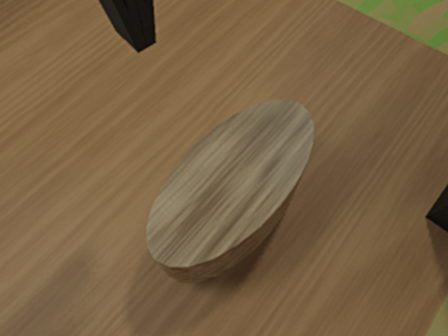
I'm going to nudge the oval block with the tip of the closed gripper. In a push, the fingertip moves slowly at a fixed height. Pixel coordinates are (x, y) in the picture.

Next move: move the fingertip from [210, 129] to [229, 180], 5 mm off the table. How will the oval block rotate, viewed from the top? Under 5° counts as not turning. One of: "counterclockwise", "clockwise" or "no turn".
no turn
